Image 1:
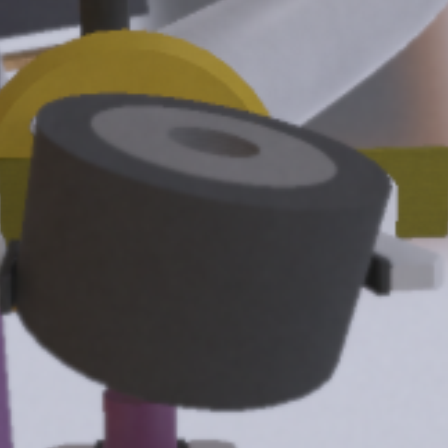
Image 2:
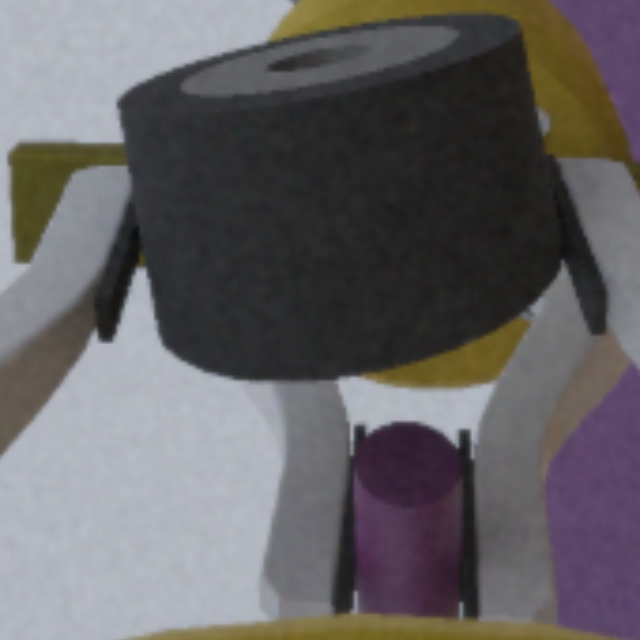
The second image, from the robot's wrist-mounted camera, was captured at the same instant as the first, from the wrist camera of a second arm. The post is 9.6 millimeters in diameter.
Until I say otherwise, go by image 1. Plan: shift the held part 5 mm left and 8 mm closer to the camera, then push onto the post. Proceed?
No. That move goes the wrong way. Tilt the held part's back end 11° left and 15° farther from the camera, pivoting on its leading end. Shift the held part 5 mm left and 8 mm farther from the camera. Then slide it straight on.
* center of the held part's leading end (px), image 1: (175,317)
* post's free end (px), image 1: (139,392)
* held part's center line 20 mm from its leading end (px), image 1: (210,156)
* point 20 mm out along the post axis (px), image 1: (135,239)
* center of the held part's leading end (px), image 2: (361,285)
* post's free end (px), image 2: (407,462)
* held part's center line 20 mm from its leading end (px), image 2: (323,75)
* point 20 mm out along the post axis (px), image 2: (407,268)
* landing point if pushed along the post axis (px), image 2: (363,390)
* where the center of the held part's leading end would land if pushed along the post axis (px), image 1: (178,413)
